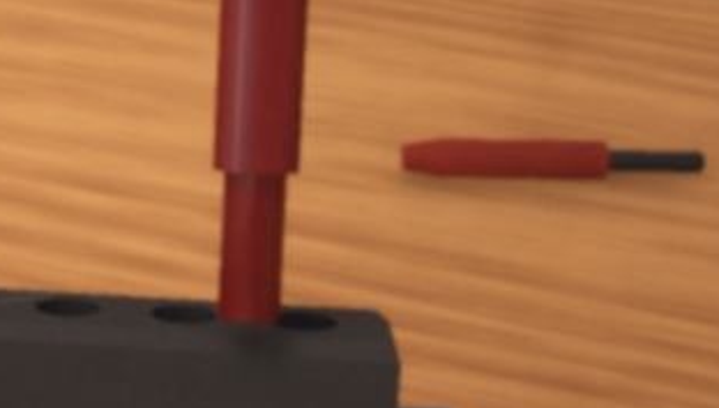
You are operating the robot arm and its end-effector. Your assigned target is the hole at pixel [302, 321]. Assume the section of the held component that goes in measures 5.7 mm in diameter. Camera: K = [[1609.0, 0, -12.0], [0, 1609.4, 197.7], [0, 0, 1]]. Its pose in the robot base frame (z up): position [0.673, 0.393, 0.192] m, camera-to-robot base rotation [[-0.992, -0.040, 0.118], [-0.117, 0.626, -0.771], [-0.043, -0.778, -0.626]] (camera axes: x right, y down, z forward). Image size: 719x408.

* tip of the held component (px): [248, 316]
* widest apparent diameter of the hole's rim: 69 px
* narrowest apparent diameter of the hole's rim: 19 px
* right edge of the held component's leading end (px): [280, 318]
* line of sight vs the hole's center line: 74°
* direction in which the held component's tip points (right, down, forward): [-0.02, 0.99, 0.14]
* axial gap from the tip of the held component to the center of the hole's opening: 2.3 mm
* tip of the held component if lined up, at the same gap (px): [304, 298]
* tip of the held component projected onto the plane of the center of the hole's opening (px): [247, 340]
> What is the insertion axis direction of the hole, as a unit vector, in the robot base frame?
[0.00, 0.45, -0.89]
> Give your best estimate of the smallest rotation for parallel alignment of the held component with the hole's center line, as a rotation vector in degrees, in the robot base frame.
[-4, 0, 0]
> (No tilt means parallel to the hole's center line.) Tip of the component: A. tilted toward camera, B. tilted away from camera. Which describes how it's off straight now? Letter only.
A
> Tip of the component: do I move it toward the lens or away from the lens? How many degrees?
Away from the lens, 4°
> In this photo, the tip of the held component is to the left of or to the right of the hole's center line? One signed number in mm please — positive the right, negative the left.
-5.0
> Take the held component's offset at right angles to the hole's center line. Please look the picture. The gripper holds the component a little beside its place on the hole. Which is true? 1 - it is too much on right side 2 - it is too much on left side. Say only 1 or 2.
2
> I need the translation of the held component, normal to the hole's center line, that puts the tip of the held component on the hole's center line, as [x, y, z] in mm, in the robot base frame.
[-5.5, -6.4, -3.2]
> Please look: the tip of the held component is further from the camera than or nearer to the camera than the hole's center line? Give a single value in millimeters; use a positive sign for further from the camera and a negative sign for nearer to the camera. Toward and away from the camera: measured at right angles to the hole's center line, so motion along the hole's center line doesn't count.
-7.5
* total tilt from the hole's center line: 4°
